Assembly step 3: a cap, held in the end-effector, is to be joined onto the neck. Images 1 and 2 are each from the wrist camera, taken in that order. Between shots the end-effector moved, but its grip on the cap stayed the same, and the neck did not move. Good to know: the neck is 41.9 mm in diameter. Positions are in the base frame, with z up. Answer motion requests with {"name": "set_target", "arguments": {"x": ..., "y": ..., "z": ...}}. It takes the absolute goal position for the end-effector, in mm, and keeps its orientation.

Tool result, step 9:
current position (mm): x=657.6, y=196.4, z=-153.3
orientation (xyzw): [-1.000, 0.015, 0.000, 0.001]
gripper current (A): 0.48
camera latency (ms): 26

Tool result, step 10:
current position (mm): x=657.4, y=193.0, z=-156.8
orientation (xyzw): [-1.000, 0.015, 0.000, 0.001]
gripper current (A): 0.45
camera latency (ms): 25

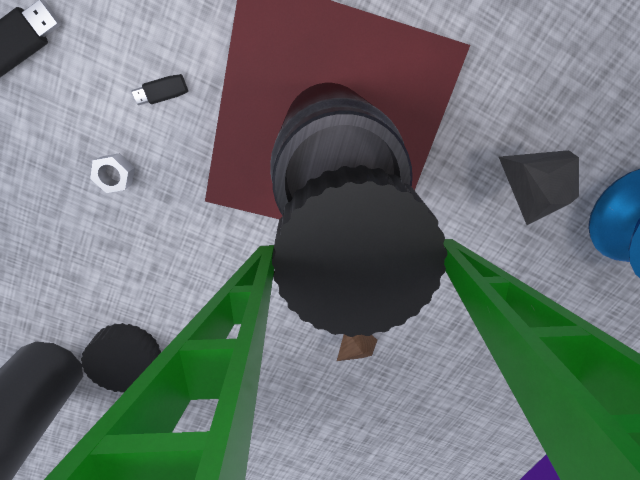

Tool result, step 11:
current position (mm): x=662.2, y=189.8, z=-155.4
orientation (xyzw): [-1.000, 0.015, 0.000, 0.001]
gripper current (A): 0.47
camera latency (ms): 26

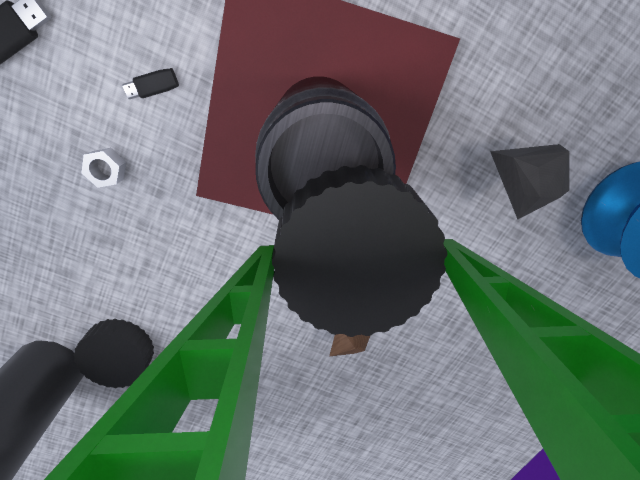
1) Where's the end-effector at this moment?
x=662.2, y=189.8, z=-155.4
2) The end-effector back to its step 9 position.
{"name": "set_target", "arguments": {"x": 657.6, "y": 196.4, "z": -153.3}}
